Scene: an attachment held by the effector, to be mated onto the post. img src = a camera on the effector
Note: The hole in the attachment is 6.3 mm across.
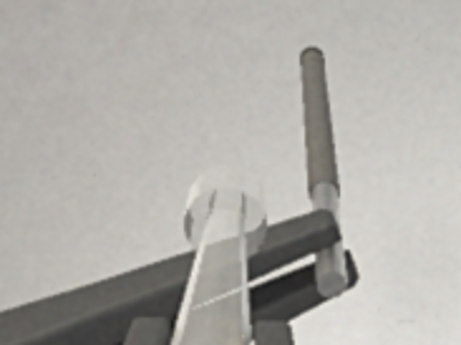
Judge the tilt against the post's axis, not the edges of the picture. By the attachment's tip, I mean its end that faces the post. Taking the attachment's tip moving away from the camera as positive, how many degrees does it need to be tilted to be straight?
-3°
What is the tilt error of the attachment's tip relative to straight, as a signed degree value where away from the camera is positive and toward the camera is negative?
+3°
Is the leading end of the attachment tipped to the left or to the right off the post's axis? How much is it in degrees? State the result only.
0 degrees
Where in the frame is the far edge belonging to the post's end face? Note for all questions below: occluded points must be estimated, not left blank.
[331, 298]
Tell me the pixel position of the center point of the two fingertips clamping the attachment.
[212, 343]
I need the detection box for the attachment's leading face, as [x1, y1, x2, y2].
[188, 165, 267, 238]
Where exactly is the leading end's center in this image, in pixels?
[228, 202]
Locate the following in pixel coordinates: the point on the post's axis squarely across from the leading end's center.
[334, 314]
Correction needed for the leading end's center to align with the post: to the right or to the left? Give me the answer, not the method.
Right
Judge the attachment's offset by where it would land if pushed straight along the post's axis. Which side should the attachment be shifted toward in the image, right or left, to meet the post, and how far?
Right, 18.8 mm
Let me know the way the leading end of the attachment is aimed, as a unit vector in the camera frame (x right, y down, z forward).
[0.01, -0.48, 0.88]
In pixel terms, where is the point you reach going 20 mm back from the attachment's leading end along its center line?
[222, 250]
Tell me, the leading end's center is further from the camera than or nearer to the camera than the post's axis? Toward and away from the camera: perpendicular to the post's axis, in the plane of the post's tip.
Nearer
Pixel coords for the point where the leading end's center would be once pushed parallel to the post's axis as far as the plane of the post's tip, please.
[230, 177]
